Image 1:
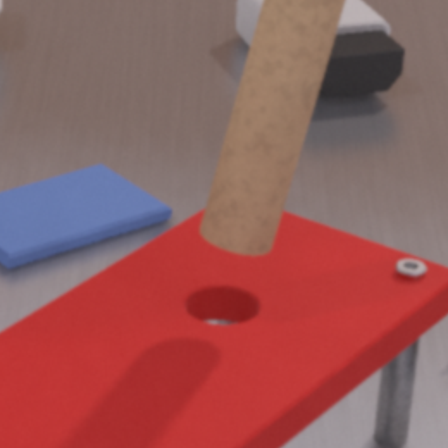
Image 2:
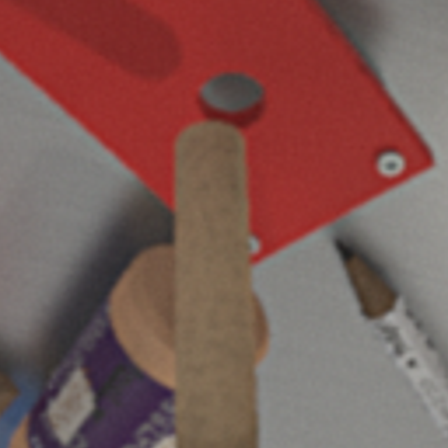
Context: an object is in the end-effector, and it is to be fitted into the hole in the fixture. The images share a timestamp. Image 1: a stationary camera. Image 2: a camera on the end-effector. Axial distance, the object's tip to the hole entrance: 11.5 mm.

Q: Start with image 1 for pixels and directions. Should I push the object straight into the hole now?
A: Not yet. Tilt the object's rear end 12° left and 5° to the near side, pivoting on its leading end. Move the object 1.2 mm left and 3.0 mm to the far side. Then guide it straight in.
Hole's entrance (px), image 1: [222, 304]
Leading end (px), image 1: [235, 238]
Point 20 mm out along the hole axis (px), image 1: [230, 168]
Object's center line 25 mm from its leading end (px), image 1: [288, 56]
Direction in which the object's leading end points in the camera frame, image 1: [-0.23, 0.87, 0.44]
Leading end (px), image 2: [210, 145]
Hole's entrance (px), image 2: [232, 101]
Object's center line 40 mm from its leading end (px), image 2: [215, 399]
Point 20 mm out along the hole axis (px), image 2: [234, 179]
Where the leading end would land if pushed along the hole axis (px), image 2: [210, 102]
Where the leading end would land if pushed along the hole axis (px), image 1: [230, 316]
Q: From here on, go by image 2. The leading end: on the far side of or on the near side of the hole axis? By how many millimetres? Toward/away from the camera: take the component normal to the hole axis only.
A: Far side, 0.2 mm
